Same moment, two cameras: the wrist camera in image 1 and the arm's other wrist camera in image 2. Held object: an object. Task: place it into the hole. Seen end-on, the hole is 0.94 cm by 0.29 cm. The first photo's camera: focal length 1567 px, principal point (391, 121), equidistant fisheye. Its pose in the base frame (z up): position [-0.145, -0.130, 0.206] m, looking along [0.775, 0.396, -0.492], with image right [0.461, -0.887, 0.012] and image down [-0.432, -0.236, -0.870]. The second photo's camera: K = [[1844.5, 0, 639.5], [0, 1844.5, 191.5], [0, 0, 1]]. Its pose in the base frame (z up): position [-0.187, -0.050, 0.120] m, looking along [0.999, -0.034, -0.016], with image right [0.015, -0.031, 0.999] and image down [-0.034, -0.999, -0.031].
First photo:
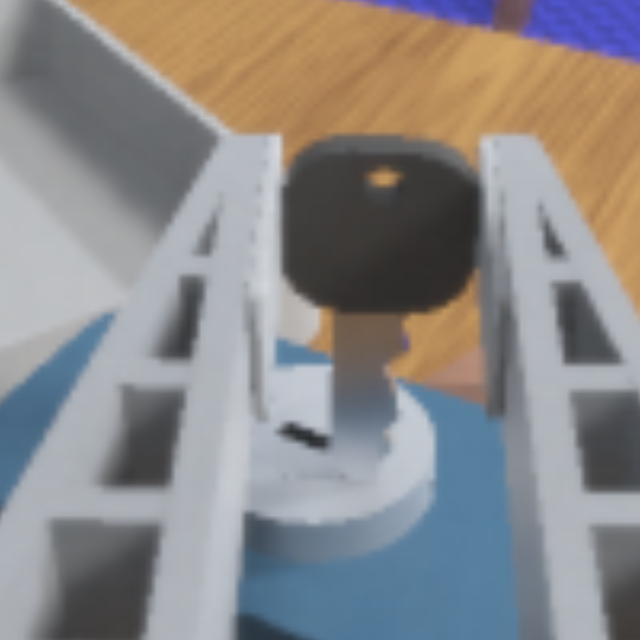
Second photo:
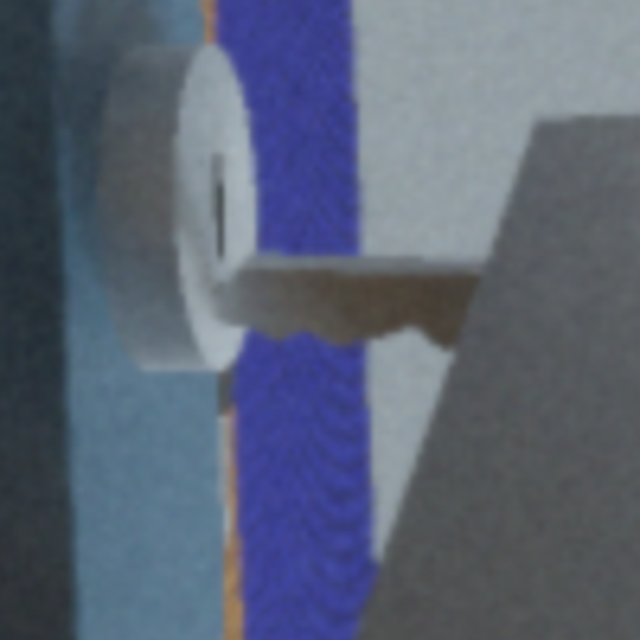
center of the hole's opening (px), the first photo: (314, 439)
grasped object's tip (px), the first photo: (364, 473)
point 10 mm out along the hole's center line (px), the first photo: (312, 376)
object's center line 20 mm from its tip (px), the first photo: (372, 345)
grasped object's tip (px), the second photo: (217, 302)
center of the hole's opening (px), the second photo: (218, 206)
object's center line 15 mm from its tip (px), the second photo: (384, 306)
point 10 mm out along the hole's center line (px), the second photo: (328, 203)
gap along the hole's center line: 0 mm
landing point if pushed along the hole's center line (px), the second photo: (215, 302)
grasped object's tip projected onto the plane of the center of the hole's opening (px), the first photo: (364, 475)

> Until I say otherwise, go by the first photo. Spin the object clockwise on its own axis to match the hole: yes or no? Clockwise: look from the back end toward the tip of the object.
yes

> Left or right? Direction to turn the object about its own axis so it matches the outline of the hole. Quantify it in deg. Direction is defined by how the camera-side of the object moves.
27.5 degrees left

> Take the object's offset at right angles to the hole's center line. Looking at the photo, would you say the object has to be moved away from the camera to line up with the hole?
Yes

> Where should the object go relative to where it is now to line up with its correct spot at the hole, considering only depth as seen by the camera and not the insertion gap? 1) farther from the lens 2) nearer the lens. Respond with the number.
1

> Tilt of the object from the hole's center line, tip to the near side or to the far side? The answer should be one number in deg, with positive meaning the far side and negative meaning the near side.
1.9

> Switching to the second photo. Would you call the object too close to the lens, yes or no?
Yes

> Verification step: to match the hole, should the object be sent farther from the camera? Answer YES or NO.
YES
